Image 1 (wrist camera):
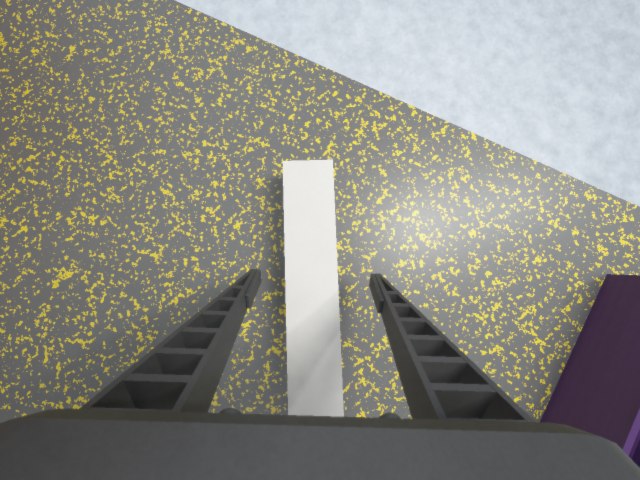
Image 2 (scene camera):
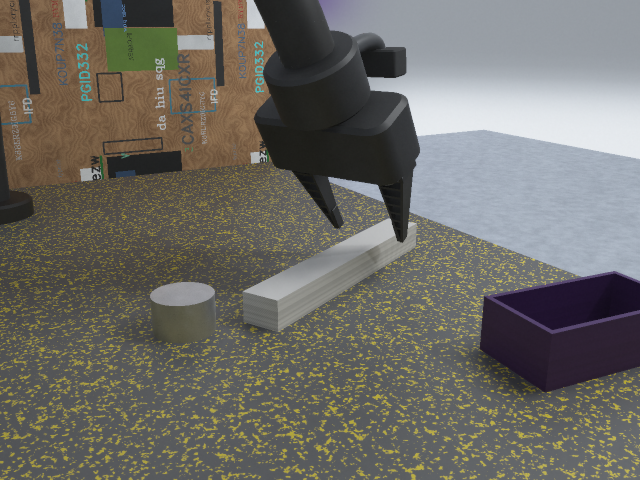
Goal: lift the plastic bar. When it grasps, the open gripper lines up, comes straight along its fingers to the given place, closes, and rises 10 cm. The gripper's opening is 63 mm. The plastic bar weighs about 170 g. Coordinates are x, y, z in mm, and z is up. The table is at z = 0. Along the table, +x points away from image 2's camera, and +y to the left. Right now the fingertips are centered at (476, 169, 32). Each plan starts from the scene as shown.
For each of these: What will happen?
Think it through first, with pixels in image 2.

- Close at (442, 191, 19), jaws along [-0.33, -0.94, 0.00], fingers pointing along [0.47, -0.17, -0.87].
Open fingertips: (314, 253) and (382, 261)
Their height above the table: 19 mm
Way in: clear.
The fingers overlap it by 9 mm from their tips.
Width at the pads: 35 mm
Once gripped, the pads press on it about 15° from head-on.
Weight: about 170 g
Center of mass: (342, 265)
The pads can hold that.
Answer: It's held firmly, and lifts cleanly.

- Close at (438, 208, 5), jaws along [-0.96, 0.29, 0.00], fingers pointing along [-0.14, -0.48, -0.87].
Open fingertips: (318, 286) and (337, 262)
Their height above the table: 5 mm
Way in: a finger hits the plastic bar at (298, 263).
Answer: A finger hits the plastic bar on the way in.
